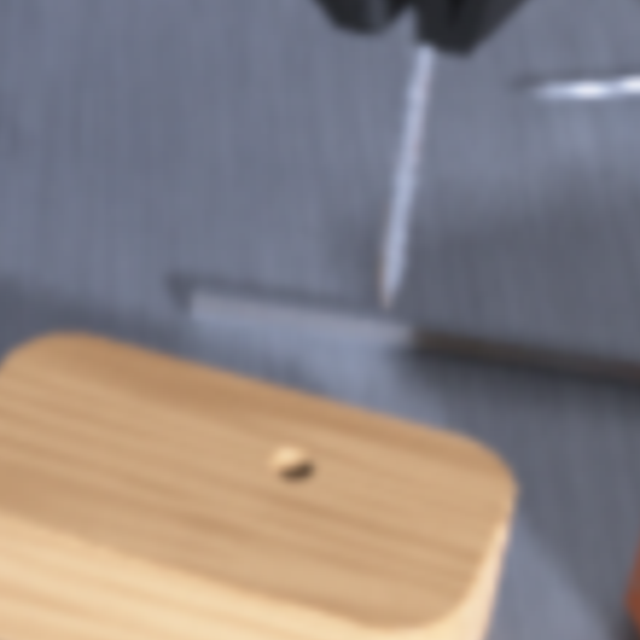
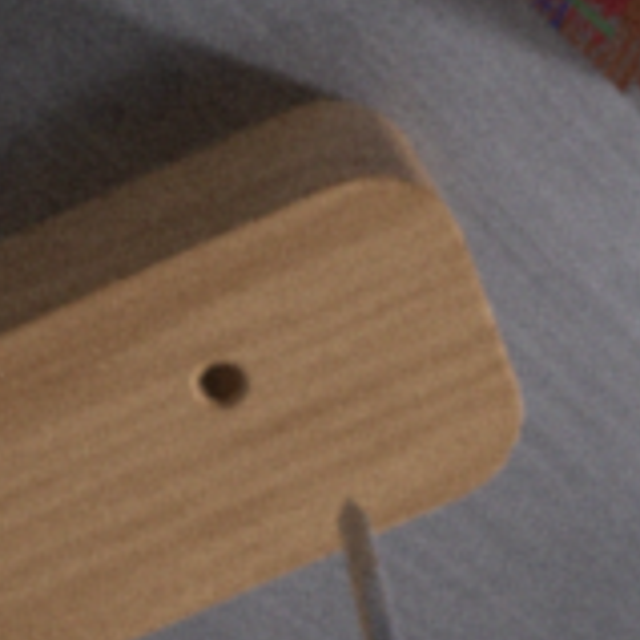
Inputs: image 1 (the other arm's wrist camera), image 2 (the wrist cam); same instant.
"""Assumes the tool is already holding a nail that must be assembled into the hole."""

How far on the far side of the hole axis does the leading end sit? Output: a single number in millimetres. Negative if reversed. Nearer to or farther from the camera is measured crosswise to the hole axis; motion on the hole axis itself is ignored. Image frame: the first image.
-2.2
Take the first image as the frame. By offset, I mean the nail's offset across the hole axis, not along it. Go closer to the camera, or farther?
Farther.
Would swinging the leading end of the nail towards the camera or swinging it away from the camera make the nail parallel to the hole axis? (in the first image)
away
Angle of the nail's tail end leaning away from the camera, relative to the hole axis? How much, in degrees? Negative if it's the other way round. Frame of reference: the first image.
5
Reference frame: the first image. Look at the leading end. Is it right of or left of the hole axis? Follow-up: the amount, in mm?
right, 8.2 mm
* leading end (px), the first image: [385, 307]
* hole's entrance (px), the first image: [293, 464]
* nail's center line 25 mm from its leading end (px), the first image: [414, 99]
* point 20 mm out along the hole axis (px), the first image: [308, 333]
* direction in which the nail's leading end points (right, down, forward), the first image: [0.00, 0.70, 0.72]
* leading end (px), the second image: [348, 498]
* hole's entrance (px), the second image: [220, 385]
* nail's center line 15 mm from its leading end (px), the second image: [371, 599]
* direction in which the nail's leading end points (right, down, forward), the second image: [-0.16, -0.55, 0.82]
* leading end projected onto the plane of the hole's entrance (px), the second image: [303, 350]
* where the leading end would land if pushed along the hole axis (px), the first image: [359, 484]
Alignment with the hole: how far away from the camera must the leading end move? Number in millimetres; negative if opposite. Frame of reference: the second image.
1.6
